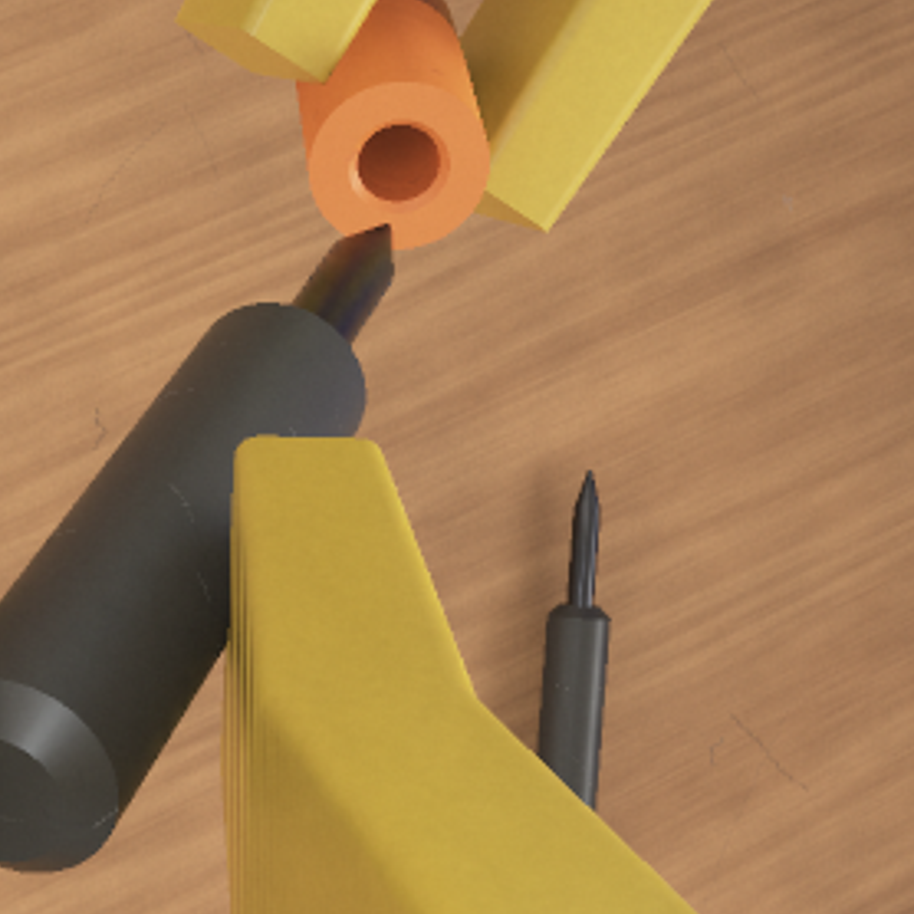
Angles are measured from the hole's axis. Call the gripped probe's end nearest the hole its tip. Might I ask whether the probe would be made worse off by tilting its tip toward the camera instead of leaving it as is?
No
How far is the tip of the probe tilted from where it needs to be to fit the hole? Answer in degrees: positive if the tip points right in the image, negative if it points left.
+19°
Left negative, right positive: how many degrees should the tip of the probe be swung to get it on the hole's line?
-19°
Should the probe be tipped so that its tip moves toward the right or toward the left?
Its tip should move toward the left.
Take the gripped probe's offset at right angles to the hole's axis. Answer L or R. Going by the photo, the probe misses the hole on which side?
L
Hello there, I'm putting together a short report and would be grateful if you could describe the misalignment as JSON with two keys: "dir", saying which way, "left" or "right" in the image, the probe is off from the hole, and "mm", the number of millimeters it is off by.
{"dir": "left", "mm": 2}
